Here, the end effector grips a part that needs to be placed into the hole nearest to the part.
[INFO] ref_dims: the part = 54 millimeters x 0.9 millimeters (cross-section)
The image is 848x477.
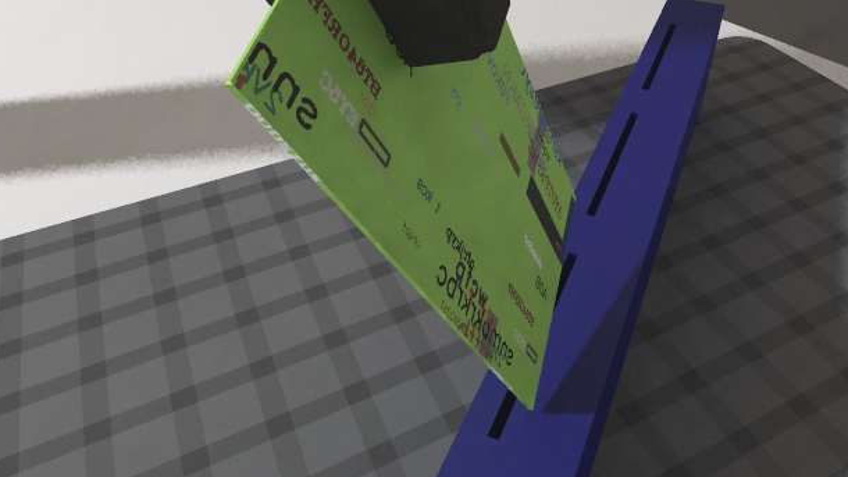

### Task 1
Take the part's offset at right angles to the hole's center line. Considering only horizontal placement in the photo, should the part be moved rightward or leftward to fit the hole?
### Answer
It should be moved leftward.
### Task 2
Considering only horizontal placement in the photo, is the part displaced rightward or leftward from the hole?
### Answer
It's displaced rightward.
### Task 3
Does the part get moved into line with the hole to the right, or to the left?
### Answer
left
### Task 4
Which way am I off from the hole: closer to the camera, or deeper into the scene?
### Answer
Deeper into the scene.
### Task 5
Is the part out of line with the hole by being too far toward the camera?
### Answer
No
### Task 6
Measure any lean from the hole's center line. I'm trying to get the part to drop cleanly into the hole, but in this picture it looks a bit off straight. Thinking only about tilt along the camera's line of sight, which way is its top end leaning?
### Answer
Toward the camera
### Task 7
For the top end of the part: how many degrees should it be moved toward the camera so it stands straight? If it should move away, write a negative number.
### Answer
-12°
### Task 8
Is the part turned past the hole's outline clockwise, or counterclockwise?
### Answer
counterclockwise
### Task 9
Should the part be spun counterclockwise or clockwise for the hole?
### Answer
Clockwise
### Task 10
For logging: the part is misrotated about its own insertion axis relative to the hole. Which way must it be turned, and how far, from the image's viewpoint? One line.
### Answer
clockwise 6 degrees
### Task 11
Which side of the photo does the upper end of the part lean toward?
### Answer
The left.
